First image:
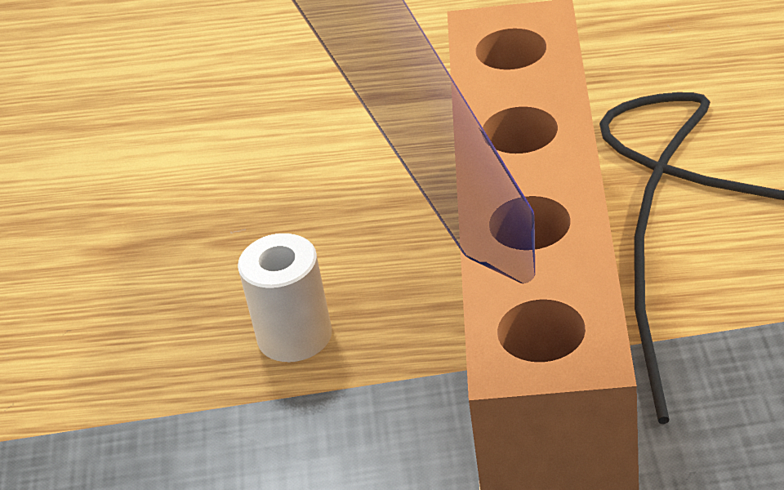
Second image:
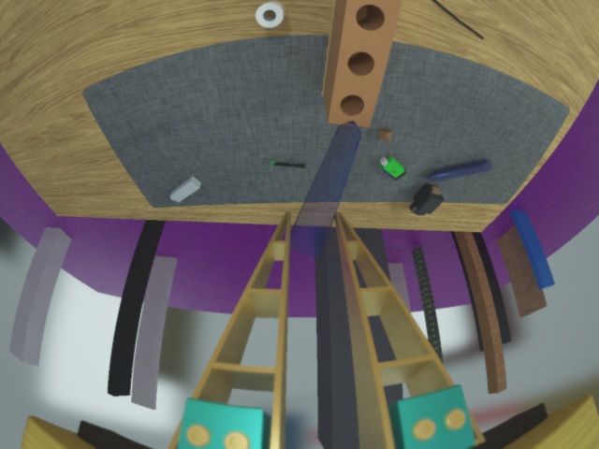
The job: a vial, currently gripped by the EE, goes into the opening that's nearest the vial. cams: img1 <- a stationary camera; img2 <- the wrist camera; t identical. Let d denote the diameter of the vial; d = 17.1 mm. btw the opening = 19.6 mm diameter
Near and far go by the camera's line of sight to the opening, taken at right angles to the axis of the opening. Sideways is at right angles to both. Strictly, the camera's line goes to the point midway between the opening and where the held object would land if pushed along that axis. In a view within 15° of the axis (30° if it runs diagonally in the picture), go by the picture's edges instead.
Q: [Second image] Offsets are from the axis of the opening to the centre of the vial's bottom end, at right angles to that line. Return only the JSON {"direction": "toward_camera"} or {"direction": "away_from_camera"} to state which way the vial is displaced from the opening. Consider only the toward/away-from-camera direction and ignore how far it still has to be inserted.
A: {"direction": "away_from_camera"}

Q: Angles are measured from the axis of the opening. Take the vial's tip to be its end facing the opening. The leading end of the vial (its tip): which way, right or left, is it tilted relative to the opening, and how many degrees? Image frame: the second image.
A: Right, 19°

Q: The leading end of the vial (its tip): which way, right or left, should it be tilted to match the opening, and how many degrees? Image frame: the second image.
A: Left, 19°

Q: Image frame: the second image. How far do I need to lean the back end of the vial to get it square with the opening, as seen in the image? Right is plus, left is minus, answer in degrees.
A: 19°

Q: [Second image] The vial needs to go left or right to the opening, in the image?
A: Right
